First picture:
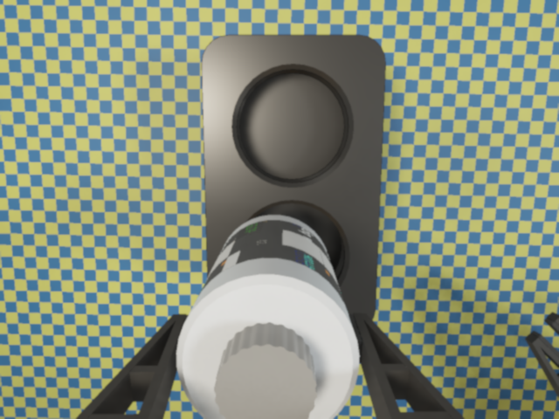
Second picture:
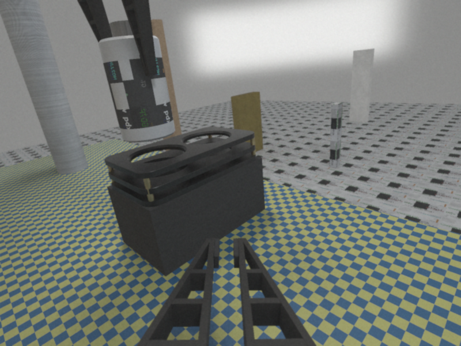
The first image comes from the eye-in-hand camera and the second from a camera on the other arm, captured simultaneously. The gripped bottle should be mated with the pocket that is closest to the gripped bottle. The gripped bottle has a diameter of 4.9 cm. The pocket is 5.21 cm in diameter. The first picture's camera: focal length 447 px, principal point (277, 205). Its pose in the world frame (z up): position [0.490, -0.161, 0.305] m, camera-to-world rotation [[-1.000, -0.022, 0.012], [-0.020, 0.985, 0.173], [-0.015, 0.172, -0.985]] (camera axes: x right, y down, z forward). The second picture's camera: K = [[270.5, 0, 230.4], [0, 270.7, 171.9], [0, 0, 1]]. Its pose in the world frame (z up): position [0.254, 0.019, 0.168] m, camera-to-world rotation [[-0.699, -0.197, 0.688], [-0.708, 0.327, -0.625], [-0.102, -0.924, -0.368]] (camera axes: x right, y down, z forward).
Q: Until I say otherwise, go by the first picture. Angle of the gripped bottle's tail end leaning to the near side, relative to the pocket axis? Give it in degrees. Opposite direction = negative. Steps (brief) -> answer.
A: Leading end at (274, 267)
50 mm back along its center line: (271, 313)
If it were straight, that would be at (271, 313)
The difference has a component of 0.0 px to the far side
At about 2.8 px/mm, that's 0.0 / 2.8 = 0.0 mm
Its tail end leans asin(0.0 / 50) = 0° that way
=> 0
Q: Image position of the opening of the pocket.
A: (291, 257)
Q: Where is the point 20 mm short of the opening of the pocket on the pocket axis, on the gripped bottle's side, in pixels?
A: (292, 270)
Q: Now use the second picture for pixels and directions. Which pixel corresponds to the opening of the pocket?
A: (157, 152)
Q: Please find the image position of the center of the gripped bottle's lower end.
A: (149, 135)
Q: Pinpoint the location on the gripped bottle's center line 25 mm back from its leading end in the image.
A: (144, 109)
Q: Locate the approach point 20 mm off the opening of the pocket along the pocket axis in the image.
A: (153, 132)
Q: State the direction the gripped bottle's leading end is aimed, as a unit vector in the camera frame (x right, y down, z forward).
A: [0.10, 0.92, 0.37]
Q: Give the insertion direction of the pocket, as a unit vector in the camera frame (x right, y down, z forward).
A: [0.10, 0.92, 0.37]
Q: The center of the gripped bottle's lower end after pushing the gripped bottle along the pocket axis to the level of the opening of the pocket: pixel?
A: (153, 151)
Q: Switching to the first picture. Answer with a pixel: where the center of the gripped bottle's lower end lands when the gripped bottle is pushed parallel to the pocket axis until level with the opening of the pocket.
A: (275, 257)
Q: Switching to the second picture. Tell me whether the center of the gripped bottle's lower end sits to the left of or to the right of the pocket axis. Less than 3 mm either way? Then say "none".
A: Left
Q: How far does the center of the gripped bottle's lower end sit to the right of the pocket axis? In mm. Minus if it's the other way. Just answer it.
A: -3.8
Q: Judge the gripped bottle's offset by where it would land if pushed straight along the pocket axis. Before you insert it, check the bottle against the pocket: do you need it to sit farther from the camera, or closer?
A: Closer
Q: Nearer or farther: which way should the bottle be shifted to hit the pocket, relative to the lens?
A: Nearer
